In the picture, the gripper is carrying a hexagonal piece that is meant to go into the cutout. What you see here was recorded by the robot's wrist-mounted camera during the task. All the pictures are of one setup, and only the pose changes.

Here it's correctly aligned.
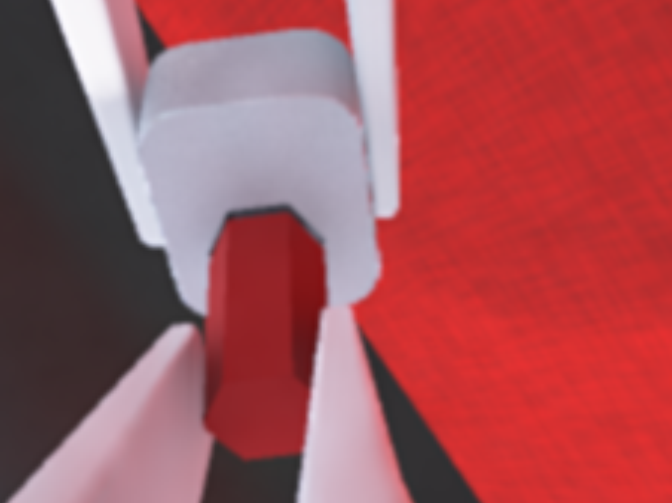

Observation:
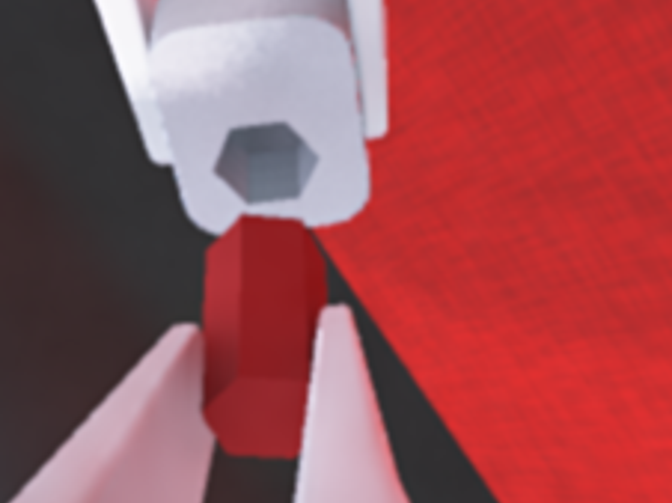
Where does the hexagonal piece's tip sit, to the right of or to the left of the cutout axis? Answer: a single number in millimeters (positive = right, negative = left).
0.0

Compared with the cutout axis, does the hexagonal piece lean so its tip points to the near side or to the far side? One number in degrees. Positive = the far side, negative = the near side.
0

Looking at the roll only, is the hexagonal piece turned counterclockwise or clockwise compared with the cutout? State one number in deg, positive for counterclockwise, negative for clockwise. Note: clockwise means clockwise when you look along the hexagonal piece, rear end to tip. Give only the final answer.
-16

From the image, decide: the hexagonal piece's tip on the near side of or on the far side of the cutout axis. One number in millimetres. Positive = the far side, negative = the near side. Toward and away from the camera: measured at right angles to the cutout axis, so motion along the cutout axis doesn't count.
0.0

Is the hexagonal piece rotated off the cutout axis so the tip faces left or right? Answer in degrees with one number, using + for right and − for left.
0
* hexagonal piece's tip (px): (266, 255)
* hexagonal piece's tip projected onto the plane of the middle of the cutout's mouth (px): (266, 164)
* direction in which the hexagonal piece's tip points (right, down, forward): [-0.06, -0.73, 0.69]

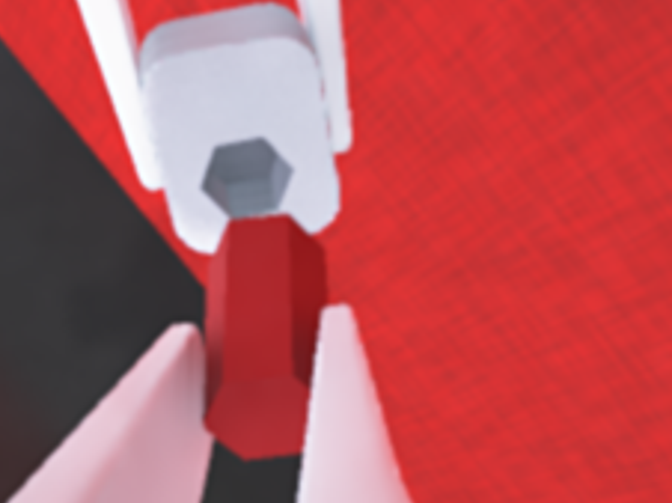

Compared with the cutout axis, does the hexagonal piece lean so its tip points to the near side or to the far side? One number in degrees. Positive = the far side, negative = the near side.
-9

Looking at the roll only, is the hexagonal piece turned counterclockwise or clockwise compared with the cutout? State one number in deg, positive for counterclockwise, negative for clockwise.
0

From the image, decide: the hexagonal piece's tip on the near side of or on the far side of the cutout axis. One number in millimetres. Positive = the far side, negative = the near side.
-8.4

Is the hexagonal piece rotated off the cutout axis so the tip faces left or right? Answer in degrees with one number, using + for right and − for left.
8
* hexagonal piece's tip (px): (266, 256)
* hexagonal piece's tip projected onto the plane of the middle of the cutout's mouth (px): (241, 138)
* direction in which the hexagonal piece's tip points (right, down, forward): [-0.06, -0.72, 0.69]
